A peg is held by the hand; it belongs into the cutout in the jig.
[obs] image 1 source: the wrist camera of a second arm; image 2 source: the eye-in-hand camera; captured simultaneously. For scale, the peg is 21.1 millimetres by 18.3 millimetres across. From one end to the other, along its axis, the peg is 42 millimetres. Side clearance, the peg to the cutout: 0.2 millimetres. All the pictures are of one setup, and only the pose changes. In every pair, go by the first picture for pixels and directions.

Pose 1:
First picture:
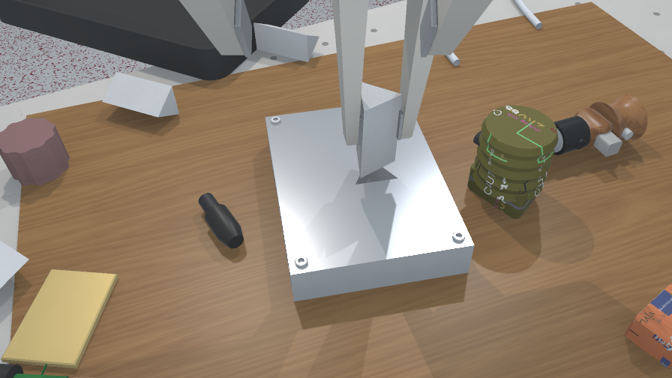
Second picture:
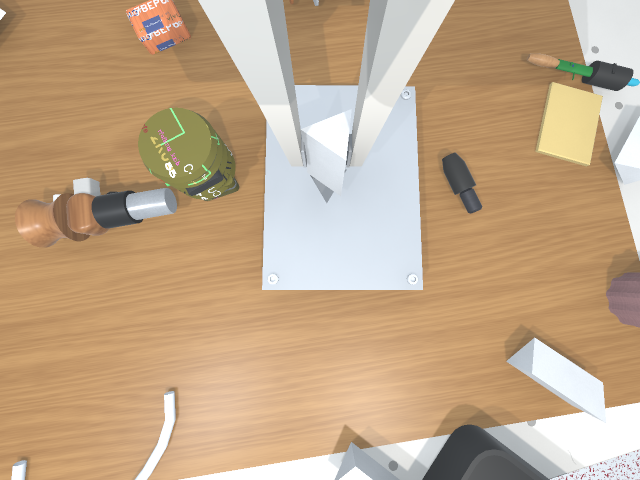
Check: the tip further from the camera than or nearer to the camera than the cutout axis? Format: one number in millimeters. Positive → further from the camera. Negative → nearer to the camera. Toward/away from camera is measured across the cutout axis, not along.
-0.8
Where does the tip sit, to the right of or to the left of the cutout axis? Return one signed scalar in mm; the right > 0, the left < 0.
-1.9
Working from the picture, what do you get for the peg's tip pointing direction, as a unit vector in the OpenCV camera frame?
[-0.01, 0.67, 0.74]

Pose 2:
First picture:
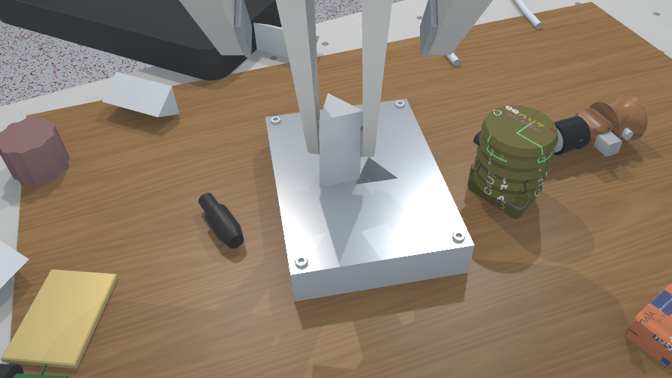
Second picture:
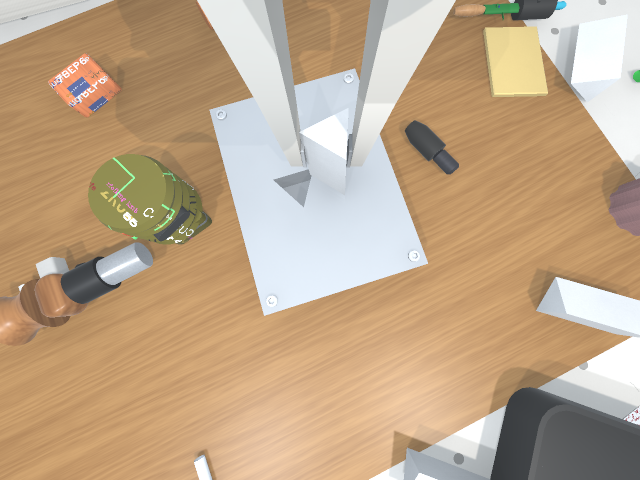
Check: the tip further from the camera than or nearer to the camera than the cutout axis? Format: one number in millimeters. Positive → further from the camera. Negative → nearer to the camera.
-2.8
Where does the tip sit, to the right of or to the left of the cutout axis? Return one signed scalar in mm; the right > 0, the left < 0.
-19.4
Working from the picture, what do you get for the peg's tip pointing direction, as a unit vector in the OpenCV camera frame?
[-0.02, 0.71, 0.70]

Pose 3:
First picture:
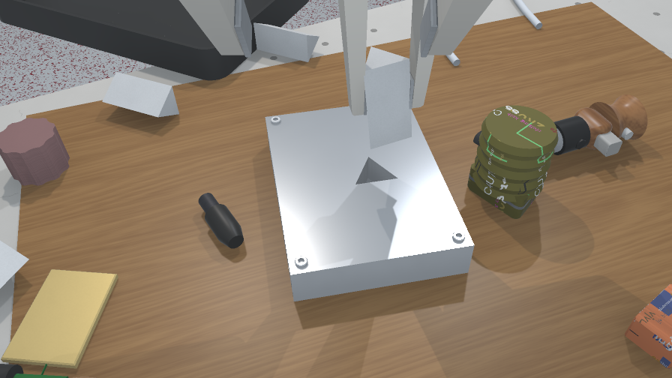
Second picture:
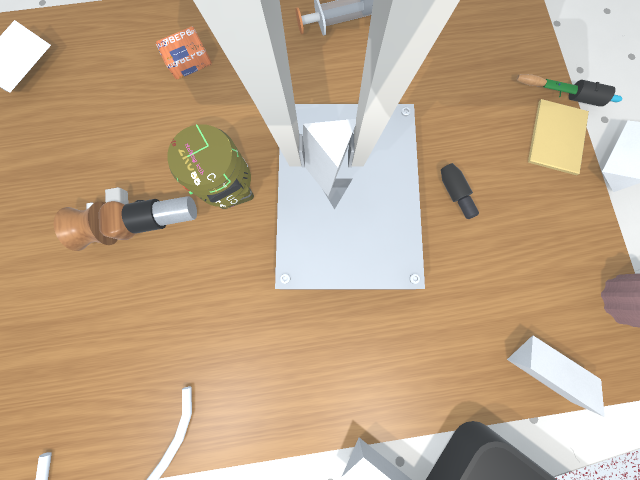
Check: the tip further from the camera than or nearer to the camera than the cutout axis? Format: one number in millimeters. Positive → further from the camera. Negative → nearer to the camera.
1.4
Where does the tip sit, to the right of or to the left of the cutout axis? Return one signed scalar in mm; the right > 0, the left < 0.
5.3
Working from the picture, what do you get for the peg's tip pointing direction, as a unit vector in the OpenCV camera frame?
[0.11, 0.74, 0.67]
